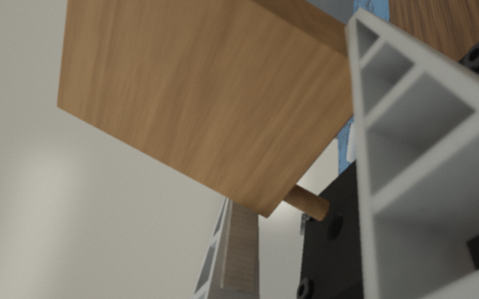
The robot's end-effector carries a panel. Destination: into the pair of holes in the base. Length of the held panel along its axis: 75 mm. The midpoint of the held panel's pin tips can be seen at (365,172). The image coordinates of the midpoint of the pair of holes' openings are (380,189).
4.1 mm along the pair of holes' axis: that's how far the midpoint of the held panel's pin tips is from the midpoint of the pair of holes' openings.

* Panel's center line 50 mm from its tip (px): (181,67)
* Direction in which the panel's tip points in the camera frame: [0.86, 0.49, 0.12]
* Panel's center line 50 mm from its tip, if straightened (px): (169,81)
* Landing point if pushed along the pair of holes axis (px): (379,178)
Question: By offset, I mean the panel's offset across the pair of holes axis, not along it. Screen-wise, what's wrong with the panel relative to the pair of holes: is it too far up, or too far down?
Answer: It's too far up on the screen.
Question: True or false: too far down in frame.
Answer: False
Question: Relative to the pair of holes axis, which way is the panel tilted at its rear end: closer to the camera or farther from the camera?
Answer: Farther
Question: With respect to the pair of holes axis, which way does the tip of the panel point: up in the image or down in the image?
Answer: Down
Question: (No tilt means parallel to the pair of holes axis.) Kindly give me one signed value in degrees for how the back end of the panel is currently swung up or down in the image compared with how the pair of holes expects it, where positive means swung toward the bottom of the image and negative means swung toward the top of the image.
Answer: -5°
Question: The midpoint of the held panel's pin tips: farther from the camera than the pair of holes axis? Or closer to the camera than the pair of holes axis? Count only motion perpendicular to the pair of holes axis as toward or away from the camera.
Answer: Farther
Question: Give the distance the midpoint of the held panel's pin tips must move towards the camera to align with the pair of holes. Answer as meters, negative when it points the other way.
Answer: +0.0022
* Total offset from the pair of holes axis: 0.0033 m
